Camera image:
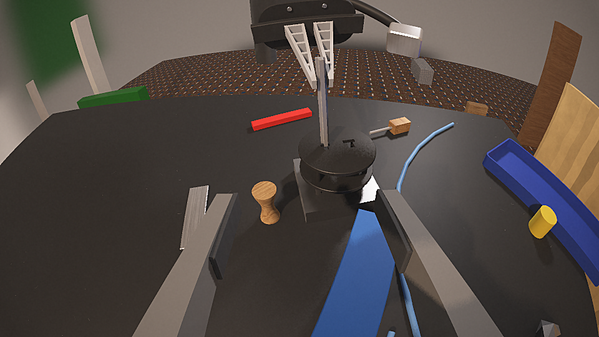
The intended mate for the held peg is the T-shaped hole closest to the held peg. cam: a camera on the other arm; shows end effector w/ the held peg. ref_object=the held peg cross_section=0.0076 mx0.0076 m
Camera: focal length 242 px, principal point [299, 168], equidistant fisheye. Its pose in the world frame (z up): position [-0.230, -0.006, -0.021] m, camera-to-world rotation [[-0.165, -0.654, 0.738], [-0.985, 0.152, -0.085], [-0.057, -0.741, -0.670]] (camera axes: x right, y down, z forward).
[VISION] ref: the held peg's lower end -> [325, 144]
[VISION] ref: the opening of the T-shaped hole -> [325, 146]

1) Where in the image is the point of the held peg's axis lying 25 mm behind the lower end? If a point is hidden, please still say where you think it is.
[324, 122]
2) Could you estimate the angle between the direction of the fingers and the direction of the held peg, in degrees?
70.0
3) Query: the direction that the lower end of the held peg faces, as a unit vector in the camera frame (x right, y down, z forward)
[0.11, 0.71, 0.70]
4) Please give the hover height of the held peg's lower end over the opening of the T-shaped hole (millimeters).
2
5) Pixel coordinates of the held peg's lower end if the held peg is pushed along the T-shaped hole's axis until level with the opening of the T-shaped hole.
[325, 146]
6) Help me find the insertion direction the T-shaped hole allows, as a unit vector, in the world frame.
[0.00, 0.00, -1.00]
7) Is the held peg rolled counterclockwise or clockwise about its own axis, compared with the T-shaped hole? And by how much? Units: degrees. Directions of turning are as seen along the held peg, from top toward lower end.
Unclear from this view: somewhere between 25.0° clockwise and 22.0° counterclockwise. I'd look again from closer, or from another side.
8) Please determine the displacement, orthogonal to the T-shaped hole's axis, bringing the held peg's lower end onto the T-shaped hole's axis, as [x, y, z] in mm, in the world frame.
[-1.2, 0.1, 0.0]
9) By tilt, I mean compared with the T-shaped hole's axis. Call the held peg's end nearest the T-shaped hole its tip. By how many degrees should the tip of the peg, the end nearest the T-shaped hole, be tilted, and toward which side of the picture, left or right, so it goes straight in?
2.6° to the left
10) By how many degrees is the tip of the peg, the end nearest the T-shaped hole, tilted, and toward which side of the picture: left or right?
2.6° to the right
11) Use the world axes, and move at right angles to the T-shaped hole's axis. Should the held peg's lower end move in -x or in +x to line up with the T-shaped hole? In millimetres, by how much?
1 mm -x
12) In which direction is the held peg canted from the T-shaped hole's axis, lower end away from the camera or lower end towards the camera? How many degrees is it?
2.9° away
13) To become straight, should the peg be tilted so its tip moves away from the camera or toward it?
It should be tilted so its tip moves toward the camera.
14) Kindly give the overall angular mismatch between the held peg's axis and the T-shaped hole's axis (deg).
3.9
